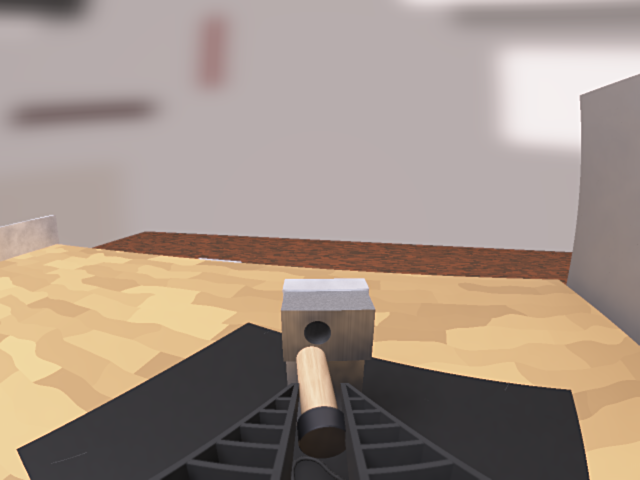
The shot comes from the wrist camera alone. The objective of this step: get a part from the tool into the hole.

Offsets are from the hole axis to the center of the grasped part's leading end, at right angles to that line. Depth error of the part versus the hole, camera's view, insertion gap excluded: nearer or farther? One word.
farther

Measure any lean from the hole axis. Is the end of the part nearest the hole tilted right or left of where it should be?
left

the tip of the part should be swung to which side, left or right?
right

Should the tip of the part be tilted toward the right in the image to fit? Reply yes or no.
yes

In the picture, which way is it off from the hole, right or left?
left

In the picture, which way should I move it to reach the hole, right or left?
right

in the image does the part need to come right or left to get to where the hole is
right
